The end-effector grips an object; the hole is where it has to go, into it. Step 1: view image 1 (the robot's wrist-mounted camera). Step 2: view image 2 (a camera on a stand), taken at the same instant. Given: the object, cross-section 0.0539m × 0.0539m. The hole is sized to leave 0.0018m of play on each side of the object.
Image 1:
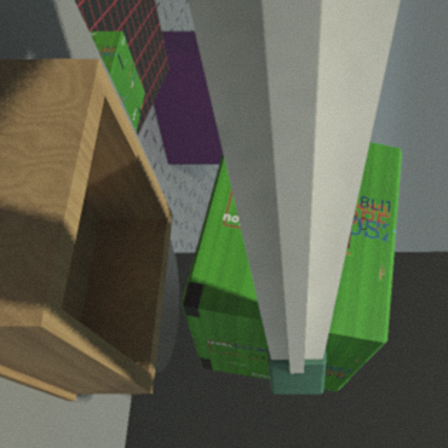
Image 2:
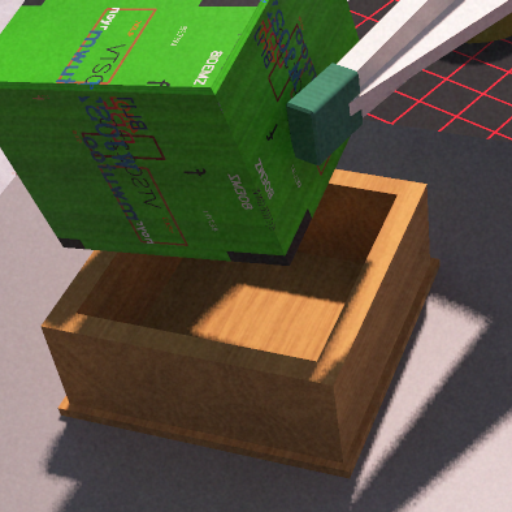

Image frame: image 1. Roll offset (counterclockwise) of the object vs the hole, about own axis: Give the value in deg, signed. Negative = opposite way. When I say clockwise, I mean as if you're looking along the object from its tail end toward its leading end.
-1

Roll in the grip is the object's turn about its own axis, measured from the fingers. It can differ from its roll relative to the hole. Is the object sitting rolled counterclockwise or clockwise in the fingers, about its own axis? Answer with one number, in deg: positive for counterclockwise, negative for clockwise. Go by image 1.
+14

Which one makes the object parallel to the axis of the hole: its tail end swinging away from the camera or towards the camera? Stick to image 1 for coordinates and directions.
Towards

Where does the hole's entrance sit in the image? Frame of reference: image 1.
[129, 251]

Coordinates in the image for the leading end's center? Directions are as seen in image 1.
[214, 254]

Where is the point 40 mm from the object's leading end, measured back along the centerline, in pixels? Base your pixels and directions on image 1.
[350, 280]

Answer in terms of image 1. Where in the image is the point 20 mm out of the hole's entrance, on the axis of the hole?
[199, 251]

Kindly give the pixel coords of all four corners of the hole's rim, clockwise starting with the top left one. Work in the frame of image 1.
[104, 95], [167, 219], [148, 372], [61, 308]

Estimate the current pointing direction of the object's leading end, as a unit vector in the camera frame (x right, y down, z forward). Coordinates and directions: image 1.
[-0.98, -0.18, -0.05]

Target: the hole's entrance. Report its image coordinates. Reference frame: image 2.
[243, 251]

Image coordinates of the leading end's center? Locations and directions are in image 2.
[223, 168]

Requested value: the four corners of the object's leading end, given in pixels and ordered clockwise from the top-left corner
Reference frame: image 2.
[167, 86], [369, 92], [288, 265], [70, 247]

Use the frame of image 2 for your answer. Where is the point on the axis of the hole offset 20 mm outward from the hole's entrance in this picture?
[230, 183]

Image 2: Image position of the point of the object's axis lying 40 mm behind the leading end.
[153, 15]

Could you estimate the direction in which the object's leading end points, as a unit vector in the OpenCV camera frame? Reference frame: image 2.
[0.21, 0.60, 0.77]

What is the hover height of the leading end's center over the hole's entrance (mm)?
24.4 mm

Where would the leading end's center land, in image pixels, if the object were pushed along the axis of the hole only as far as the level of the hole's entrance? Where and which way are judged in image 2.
[239, 252]

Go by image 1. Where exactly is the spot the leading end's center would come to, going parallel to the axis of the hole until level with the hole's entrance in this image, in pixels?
[129, 254]

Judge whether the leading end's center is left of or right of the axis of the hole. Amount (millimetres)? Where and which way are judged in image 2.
Left, 1.0 mm

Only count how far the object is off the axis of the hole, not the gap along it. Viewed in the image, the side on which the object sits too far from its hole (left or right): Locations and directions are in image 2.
Left
